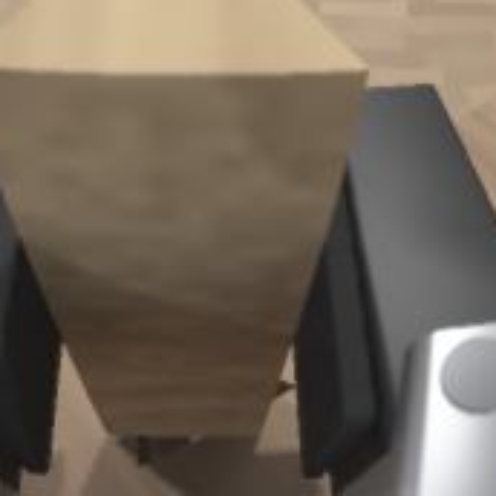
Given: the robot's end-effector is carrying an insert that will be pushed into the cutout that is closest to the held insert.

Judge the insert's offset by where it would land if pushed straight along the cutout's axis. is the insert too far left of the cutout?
yes
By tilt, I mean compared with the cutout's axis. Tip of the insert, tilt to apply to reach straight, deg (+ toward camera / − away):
9°
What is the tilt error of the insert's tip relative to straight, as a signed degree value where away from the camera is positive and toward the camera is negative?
+9°
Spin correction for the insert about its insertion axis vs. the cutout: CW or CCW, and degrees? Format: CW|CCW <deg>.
CCW 30
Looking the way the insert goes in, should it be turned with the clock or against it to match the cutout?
Against it
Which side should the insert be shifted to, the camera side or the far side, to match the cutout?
The far side, 1.8 mm.
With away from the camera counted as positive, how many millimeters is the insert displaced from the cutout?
-1.8 mm
